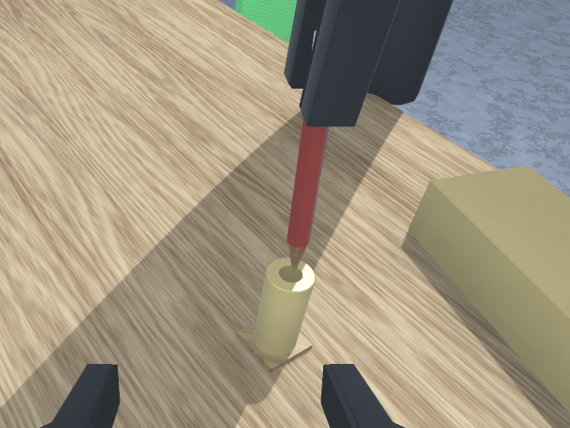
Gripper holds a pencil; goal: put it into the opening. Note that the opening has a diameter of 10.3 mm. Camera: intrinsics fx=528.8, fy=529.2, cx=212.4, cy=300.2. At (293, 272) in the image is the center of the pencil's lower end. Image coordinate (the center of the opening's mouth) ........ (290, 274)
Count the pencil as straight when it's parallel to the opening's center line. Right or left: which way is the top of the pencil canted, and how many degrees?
Left, 4.5 degrees
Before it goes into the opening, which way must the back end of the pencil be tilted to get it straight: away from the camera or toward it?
The back end must be tilted 6.0° toward the camera.
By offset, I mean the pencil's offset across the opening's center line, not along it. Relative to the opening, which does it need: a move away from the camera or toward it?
away
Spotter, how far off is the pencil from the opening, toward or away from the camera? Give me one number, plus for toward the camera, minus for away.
+5 mm
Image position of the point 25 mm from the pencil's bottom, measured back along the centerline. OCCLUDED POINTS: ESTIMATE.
(301, 220)
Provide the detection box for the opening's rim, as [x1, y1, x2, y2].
[278, 265, 302, 282]
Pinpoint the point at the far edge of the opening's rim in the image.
(292, 266)
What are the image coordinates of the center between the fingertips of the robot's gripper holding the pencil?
(317, 98)
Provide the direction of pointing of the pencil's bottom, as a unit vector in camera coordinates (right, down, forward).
[-0.02, 0.76, 0.65]
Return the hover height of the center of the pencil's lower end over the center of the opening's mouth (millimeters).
6
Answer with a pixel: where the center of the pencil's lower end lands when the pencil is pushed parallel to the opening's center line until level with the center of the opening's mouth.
(290, 282)
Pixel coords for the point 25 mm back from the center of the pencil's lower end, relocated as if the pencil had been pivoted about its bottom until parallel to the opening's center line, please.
(305, 224)
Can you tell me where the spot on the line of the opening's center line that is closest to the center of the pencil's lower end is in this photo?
(293, 263)
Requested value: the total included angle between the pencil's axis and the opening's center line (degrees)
7.5
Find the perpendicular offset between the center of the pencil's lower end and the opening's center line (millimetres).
5
